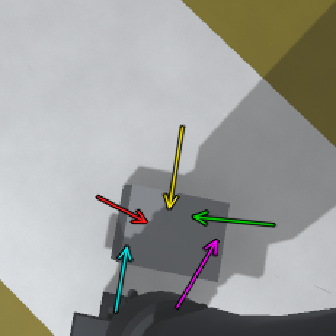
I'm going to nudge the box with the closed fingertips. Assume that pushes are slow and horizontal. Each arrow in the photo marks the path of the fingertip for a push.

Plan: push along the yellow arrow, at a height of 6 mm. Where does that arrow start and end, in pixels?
From (182, 126) to (169, 207)

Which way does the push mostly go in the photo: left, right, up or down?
down

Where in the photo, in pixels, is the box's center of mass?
(168, 231)

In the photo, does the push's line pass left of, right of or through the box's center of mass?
Through it

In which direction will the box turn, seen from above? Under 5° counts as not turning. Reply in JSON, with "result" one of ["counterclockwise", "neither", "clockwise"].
{"result": "neither"}
